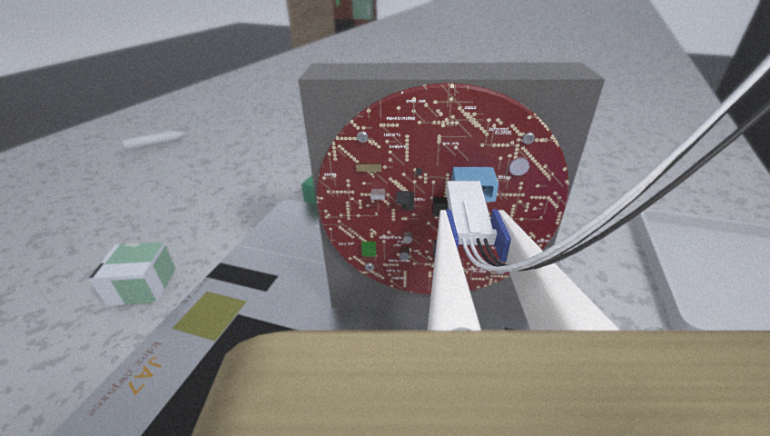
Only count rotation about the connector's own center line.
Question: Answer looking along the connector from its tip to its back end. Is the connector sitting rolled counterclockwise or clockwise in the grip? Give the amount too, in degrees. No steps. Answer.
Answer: 0 degrees
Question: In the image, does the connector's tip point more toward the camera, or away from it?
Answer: away
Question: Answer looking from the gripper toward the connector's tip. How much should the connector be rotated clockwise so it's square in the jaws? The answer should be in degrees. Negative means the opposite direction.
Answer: 0
